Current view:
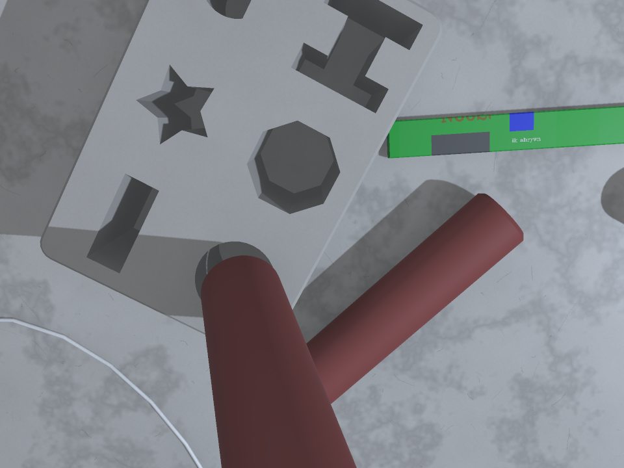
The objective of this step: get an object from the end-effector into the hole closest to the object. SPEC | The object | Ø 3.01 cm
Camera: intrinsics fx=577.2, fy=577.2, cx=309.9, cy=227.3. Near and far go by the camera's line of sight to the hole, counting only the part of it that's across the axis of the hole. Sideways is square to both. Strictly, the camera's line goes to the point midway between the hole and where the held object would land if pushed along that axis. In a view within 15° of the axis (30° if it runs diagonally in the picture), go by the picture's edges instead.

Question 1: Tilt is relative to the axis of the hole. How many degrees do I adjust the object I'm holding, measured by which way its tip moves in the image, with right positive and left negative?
17°
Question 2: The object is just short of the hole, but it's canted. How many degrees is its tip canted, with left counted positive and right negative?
+17°
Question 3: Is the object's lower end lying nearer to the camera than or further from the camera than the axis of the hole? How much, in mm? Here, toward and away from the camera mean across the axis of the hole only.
Further, 0.4 mm
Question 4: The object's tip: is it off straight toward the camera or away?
Toward, by 5°.
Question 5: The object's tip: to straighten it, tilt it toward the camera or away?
Away, by 5°.
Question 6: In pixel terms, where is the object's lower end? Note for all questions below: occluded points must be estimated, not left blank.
(240, 289)
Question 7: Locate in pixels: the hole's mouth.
(235, 280)
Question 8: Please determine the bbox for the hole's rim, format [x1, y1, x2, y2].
[195, 241, 275, 318]
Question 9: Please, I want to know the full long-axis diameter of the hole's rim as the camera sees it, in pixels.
81 px
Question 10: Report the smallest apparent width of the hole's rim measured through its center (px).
77 px
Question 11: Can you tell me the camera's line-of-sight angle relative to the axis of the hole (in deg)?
18°
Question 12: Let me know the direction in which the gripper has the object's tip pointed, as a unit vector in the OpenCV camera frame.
[-0.23, -0.37, 0.90]
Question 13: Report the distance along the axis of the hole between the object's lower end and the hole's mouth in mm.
6.2 mm
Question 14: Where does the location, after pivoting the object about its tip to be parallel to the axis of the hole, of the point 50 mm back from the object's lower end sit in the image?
(220, 340)
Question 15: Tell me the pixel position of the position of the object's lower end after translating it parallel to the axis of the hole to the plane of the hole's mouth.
(242, 285)
